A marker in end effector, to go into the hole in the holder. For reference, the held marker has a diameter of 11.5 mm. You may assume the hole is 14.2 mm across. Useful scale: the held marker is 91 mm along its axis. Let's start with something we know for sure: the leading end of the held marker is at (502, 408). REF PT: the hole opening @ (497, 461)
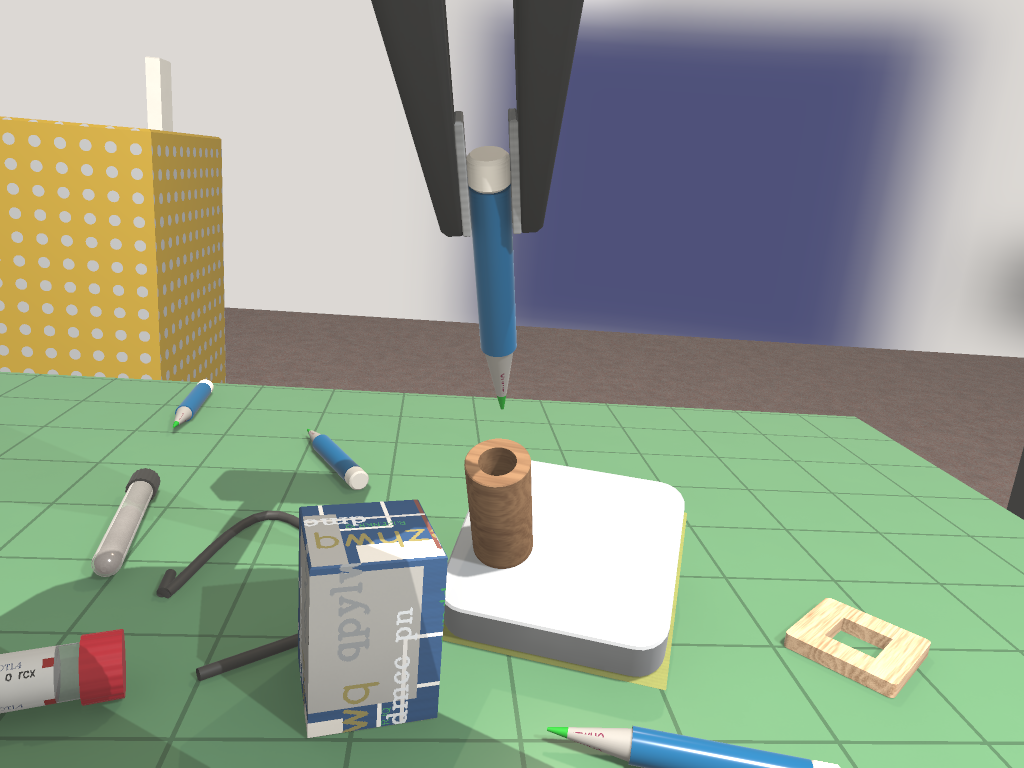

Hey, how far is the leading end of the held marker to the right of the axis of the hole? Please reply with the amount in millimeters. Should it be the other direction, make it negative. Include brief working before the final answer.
Leading end at (502, 408), hole at (497, 461)
Gap along the axis ≈ 26.6 mm
Pushed straight in, it lands at (505, 462)
Its miss has a component of 7.7 px to the right
Scale that way ≈ 2.75 px/mm
Offset = 7.7 / 2.75 = 2.8 mm
=> 2.8
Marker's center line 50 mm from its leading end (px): (495, 285)
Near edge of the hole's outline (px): (498, 475)
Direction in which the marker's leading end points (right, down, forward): [0.03, 0.76, 0.65]
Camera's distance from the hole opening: 28.3 cm
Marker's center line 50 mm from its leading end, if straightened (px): (495, 285)
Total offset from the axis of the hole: 2.9 mm
